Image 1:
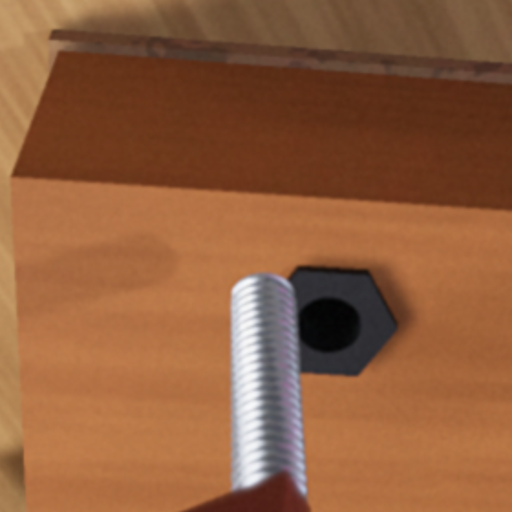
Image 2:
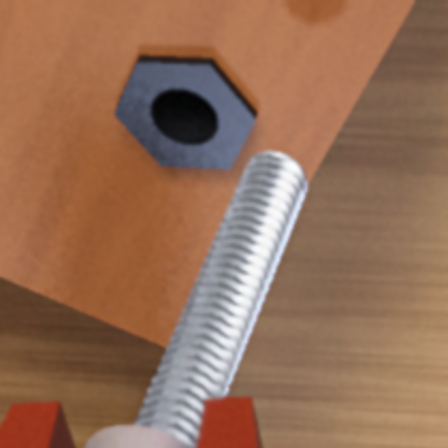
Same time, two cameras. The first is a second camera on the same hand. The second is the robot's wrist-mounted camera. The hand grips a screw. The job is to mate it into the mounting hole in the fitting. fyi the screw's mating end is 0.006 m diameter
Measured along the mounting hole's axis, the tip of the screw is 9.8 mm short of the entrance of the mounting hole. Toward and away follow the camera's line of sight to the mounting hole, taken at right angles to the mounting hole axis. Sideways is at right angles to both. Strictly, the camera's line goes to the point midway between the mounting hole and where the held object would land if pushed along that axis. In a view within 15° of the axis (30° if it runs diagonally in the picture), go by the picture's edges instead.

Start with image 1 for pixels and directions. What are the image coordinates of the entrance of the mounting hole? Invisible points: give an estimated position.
(328, 325)
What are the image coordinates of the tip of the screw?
(263, 296)
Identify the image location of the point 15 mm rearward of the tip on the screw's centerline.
(266, 401)
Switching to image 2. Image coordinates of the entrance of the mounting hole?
(184, 117)
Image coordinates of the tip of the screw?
(277, 175)
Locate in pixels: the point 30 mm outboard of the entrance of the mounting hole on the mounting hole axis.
(112, 330)
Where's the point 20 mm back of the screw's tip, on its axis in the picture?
(216, 323)
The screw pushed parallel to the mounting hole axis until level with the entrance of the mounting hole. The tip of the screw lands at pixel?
(295, 110)
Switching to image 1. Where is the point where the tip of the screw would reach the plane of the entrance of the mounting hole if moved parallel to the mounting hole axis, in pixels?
(266, 244)
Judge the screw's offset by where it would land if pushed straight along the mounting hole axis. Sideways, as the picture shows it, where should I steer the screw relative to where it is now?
Further right
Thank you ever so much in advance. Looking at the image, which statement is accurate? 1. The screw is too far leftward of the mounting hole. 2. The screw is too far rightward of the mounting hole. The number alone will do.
1
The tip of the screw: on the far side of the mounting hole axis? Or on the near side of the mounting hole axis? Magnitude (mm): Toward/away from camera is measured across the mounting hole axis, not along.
near side, 9 mm
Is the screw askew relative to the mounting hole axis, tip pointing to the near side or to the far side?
near side
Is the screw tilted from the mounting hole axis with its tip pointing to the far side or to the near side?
near side
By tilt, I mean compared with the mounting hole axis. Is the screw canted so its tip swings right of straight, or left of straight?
Left
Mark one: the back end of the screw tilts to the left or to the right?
right
